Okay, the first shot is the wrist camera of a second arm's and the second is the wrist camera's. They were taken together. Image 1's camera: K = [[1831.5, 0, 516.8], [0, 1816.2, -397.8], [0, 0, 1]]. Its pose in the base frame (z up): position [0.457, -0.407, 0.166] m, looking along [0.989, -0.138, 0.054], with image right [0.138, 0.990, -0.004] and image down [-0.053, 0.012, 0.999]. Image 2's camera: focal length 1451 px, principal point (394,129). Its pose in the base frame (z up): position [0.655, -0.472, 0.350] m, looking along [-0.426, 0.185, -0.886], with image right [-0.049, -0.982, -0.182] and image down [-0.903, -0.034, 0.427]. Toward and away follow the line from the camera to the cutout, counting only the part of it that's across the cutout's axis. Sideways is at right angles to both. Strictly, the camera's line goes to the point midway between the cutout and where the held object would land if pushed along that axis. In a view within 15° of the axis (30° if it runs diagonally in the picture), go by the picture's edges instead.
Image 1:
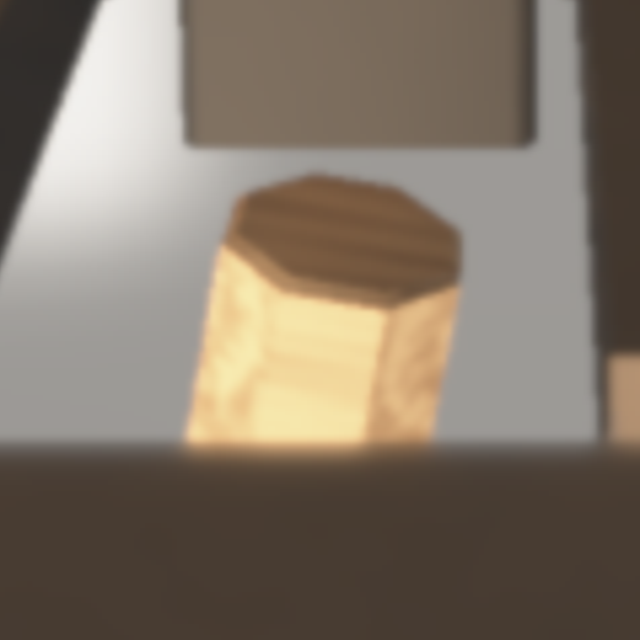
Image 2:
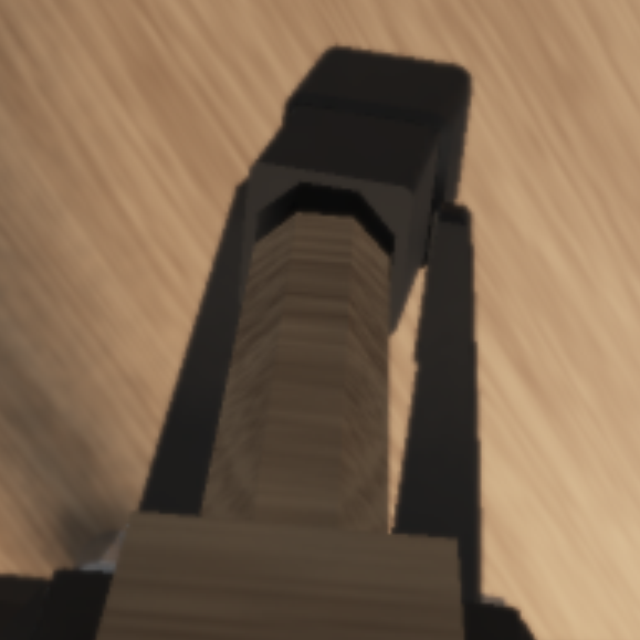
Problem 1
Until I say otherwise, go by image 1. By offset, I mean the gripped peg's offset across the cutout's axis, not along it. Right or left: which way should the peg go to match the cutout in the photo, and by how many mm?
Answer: Right, 1.7 mm
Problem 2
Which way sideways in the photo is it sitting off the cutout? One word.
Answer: left
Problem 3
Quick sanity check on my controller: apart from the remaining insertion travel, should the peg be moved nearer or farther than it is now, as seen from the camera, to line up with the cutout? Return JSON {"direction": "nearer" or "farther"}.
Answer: {"direction": "nearer"}
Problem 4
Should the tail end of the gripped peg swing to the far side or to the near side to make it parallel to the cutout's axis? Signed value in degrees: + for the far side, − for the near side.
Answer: -1
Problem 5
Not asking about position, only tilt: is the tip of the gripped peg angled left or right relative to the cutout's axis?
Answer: Right
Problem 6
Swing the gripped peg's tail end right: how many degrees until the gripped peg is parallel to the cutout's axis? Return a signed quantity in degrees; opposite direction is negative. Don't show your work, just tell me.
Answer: 10
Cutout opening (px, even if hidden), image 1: (372,76)
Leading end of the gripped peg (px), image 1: (347,229)
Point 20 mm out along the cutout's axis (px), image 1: (376,373)
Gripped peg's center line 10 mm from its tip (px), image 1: (322,369)
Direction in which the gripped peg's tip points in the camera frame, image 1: [0.18, -0.97, -0.16]
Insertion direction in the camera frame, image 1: [0.00, -0.99, -0.15]
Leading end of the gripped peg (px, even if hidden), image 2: (319,273)
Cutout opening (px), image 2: (323,250)
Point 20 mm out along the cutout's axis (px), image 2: (282,326)
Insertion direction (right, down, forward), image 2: [0.18, -0.33, 0.93]
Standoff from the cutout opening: 11.7 mm
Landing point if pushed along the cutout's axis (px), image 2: (341,232)
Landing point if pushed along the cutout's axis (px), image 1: (345,57)
